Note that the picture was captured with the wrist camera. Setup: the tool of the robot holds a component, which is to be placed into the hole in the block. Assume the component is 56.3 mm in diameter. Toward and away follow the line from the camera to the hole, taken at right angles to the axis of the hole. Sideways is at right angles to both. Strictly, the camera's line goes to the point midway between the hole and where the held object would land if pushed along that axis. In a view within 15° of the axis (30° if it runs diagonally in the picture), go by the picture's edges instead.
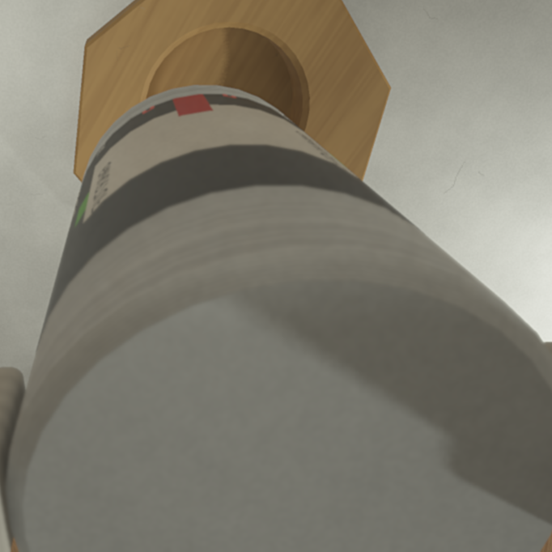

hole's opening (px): (225, 112)
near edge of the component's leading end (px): (144, 108)
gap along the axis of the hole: 81.1 mm
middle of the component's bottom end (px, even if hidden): (198, 203)
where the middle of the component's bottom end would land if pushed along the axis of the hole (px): (169, 121)
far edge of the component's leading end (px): (246, 286)

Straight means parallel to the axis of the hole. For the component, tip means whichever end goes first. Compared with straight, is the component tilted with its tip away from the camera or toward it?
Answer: It's tilted with its tip away from the camera.

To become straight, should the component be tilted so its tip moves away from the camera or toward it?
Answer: It should be tilted so its tip moves toward the camera.
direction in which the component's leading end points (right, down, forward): [-0.02, -0.39, 0.92]

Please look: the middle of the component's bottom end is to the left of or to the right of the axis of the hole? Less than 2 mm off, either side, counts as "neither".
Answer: left

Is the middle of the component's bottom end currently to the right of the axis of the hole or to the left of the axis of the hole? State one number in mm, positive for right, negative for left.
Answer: -19.0
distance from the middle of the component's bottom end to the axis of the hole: 20.3 mm
